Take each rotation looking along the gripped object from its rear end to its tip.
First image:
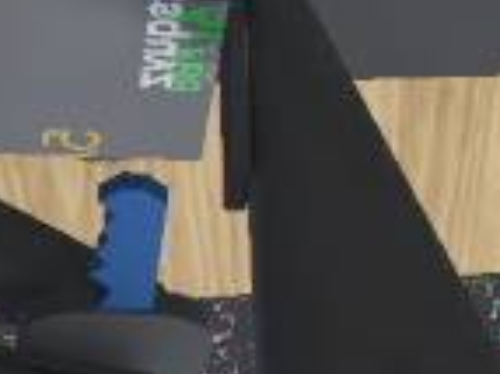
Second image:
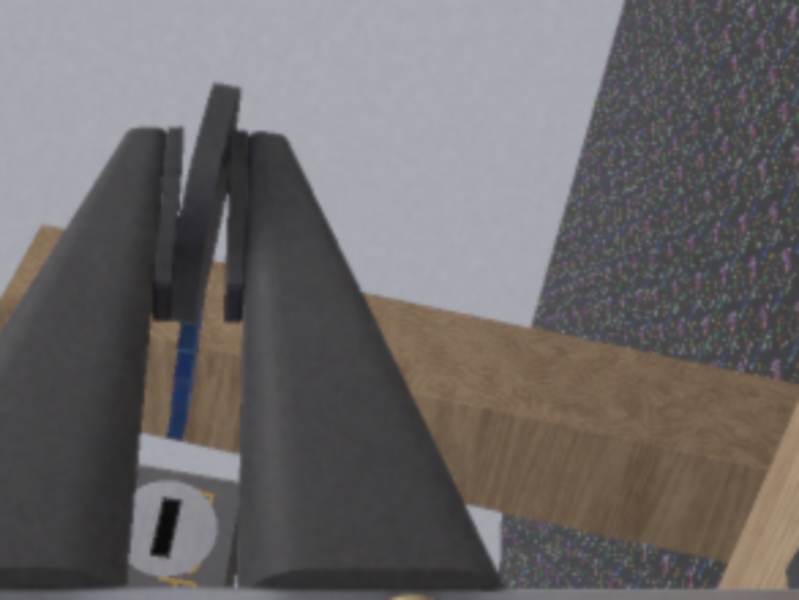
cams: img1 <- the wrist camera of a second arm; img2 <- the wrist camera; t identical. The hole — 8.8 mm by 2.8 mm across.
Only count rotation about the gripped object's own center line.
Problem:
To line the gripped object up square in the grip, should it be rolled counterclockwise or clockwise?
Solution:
counterclockwise
